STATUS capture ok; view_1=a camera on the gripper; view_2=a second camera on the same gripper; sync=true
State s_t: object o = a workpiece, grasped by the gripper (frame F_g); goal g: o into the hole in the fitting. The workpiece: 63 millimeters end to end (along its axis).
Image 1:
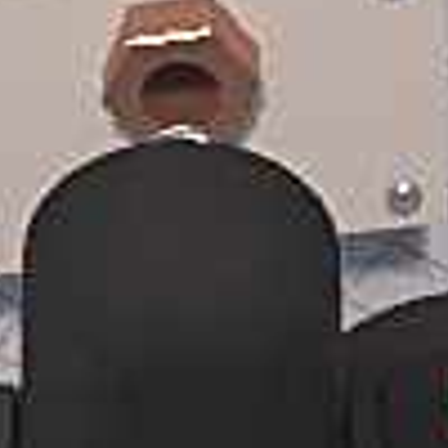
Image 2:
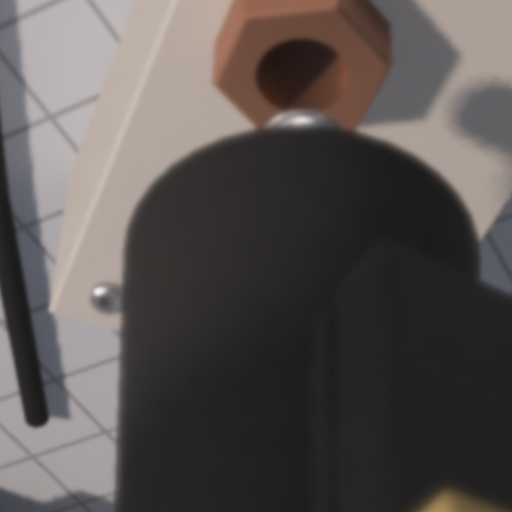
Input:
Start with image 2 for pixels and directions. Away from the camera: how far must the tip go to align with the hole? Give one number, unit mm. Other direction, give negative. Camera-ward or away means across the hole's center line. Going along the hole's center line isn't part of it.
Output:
0
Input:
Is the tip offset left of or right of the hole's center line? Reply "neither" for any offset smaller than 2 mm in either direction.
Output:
neither
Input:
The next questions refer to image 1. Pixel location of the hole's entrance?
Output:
[181, 96]
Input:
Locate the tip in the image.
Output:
[181, 156]
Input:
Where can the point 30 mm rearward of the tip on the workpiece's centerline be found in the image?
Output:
[181, 386]
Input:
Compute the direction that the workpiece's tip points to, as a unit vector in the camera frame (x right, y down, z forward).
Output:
[0.00, -0.78, 0.62]
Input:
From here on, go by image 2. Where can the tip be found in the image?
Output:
[303, 143]
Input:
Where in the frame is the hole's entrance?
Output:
[301, 77]
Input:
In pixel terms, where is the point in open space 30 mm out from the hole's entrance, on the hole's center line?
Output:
[299, 313]
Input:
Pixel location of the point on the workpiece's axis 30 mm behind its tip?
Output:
[300, 401]
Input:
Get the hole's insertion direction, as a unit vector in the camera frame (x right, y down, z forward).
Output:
[0.00, -0.78, 0.62]
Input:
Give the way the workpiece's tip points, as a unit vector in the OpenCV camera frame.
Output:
[0.00, -0.78, 0.62]
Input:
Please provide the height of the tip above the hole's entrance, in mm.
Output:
9 mm
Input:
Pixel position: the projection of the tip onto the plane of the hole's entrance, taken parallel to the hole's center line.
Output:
[303, 77]
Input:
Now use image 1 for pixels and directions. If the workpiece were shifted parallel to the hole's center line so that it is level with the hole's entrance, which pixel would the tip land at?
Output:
[181, 98]
